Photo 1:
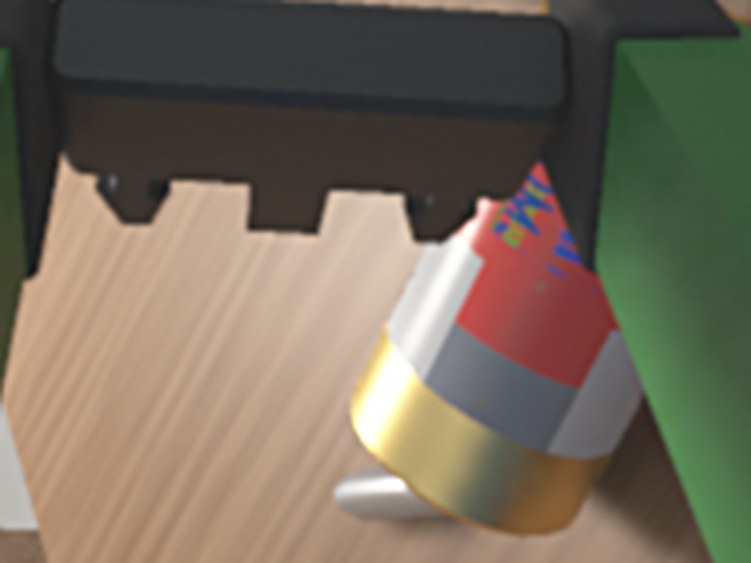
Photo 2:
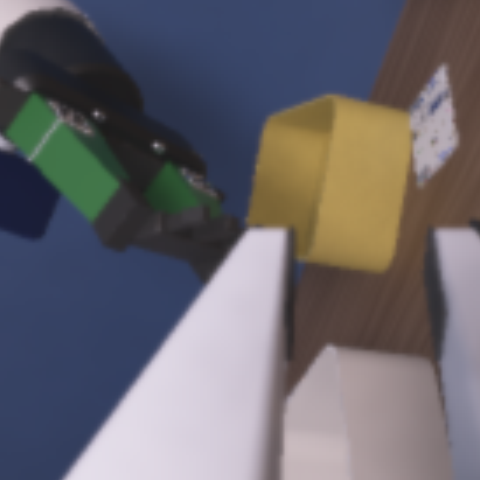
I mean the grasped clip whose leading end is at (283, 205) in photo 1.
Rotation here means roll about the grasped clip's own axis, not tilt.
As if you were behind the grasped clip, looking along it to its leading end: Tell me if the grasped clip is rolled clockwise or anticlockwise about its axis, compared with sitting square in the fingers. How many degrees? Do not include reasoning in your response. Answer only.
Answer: 4° clockwise
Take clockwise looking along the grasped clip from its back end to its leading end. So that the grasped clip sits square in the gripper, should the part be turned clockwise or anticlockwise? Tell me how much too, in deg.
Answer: 4° anticlockwise
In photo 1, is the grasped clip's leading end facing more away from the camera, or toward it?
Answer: away
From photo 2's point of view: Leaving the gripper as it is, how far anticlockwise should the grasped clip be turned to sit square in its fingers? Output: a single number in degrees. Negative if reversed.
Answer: -4
